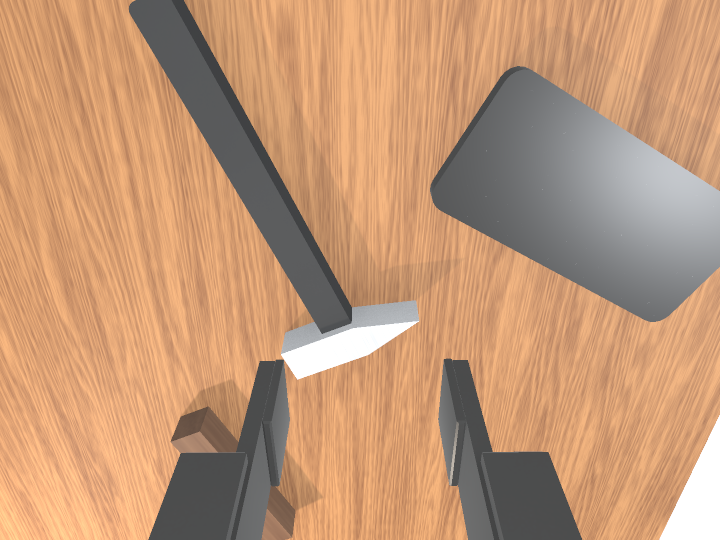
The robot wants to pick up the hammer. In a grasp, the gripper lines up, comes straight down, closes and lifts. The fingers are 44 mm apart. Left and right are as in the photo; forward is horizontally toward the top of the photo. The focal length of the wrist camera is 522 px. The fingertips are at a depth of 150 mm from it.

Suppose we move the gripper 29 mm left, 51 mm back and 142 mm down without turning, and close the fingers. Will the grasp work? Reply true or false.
true

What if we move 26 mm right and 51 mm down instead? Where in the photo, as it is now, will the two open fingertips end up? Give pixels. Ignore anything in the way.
[373, 294] and [491, 293]

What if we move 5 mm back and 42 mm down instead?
[302, 320] and [424, 320]

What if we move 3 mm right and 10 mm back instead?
[301, 416] and [449, 416]

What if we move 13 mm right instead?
[332, 390] and [485, 389]
